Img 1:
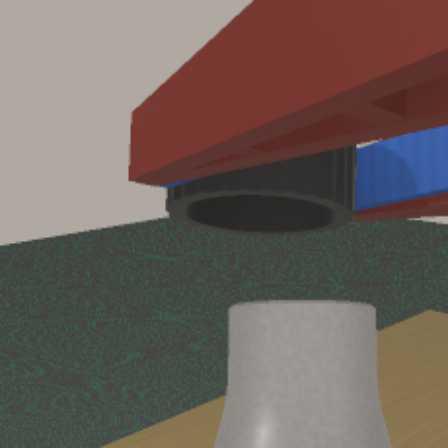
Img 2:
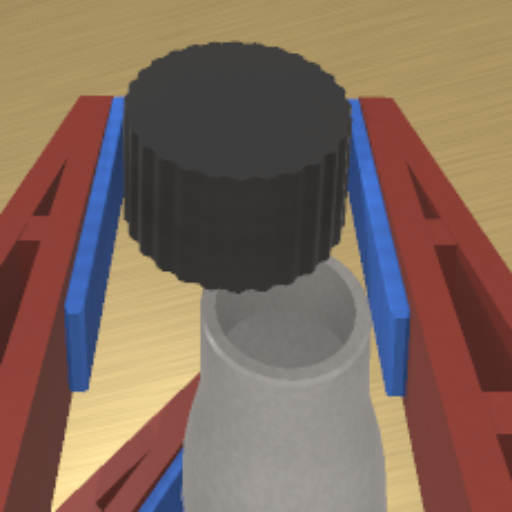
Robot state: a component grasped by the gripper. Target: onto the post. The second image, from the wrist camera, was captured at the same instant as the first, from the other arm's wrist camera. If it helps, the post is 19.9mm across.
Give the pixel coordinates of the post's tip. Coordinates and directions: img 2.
(285, 304)
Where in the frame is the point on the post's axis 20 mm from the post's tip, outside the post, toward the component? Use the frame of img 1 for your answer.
(302, 164)
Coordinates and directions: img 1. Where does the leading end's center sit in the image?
(261, 215)
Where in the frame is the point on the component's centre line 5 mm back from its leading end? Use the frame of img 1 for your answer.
(262, 180)
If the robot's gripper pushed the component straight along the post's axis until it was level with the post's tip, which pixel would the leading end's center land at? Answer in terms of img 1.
(260, 304)
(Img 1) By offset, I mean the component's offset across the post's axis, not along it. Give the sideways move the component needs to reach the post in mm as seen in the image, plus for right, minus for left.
+6 mm
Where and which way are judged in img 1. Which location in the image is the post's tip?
(302, 306)
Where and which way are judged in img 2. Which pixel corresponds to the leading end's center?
(233, 202)
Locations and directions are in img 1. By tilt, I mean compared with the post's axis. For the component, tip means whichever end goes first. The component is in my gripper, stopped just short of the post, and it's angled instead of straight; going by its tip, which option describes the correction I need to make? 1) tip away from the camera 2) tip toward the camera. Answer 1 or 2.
1
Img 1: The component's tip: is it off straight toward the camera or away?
Toward, by 2°.
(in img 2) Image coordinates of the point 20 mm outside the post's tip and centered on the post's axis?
(286, 154)
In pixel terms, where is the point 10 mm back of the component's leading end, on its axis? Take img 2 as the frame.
(236, 126)
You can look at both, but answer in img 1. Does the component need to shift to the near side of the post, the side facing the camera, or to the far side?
far
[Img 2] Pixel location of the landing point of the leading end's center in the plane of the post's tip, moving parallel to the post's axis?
(234, 289)
